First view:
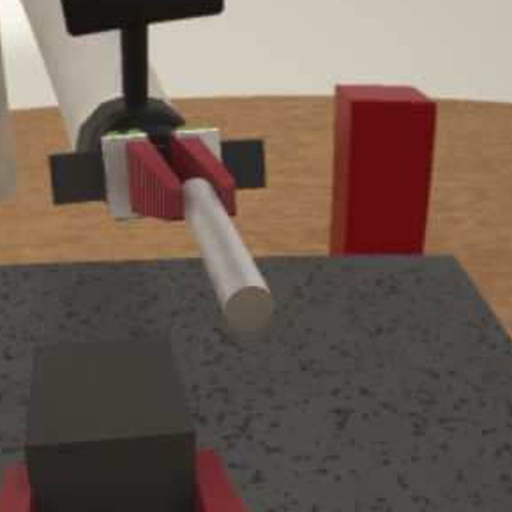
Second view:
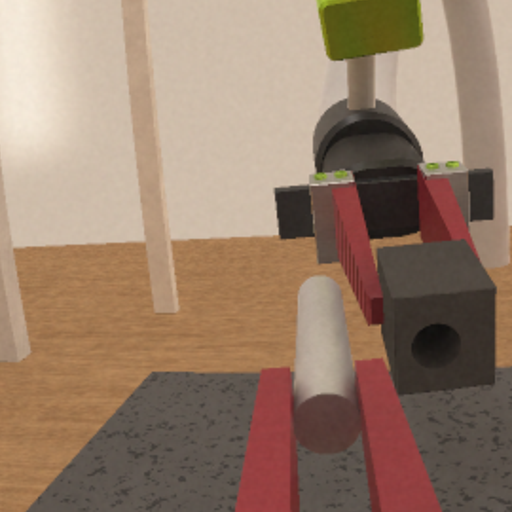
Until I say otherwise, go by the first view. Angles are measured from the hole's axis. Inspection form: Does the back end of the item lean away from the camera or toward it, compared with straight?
The back end leans 7° toward the camera.

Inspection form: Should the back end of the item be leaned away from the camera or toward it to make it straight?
The back end should be leaned 7° away from the camera.

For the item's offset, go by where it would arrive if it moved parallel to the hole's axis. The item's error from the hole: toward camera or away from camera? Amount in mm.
Toward camera, 10.0 mm.

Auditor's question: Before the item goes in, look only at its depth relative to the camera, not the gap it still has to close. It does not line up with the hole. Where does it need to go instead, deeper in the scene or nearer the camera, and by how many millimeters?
Deeper in the scene, 10.0 mm

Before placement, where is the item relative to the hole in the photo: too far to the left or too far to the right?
It's too far to the right.

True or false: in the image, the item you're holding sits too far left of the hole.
False
